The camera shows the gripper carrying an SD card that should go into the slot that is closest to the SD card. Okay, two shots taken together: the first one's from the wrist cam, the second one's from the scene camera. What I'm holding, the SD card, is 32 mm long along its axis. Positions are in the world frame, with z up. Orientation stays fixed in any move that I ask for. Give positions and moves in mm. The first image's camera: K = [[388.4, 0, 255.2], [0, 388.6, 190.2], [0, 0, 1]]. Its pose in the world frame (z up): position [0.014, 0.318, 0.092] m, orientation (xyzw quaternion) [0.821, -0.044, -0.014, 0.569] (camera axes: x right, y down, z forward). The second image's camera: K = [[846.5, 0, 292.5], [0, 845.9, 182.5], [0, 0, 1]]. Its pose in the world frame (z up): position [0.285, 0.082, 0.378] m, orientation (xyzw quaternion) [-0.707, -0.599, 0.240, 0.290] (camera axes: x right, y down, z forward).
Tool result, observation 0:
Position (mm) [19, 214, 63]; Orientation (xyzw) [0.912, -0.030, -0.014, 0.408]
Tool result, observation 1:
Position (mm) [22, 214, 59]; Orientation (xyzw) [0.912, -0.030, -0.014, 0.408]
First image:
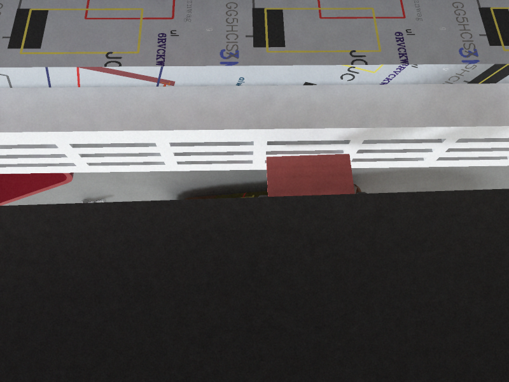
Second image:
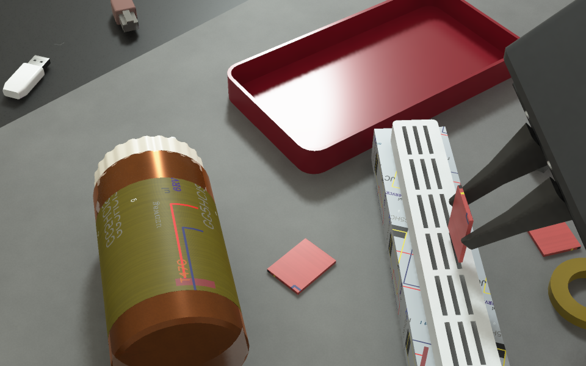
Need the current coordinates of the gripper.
[22, 214, 59]
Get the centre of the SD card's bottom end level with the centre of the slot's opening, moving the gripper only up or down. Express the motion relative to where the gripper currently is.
[0, 0, -4]
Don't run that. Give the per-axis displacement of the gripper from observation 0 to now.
[3, 0, -4]
